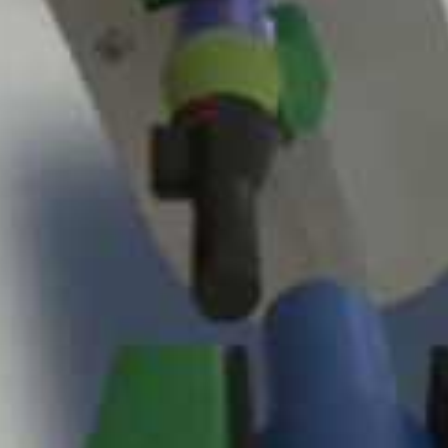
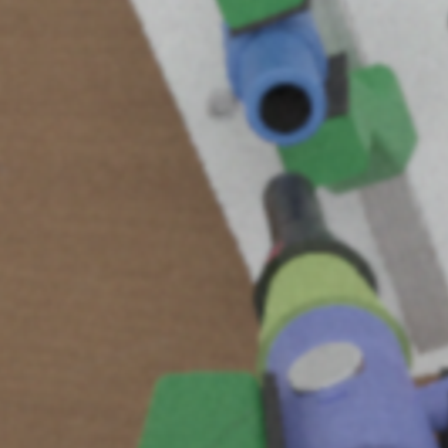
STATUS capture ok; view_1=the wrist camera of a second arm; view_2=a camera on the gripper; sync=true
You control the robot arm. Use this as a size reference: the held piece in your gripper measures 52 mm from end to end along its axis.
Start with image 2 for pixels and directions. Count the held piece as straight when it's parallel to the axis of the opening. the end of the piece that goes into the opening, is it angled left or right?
left
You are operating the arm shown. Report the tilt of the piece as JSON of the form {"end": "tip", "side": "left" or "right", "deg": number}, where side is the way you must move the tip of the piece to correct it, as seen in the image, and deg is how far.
{"end": "tip", "side": "right", "deg": 2}
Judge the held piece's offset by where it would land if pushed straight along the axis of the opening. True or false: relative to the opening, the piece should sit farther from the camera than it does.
False
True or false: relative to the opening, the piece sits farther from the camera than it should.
True
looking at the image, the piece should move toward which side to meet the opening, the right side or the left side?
the right side
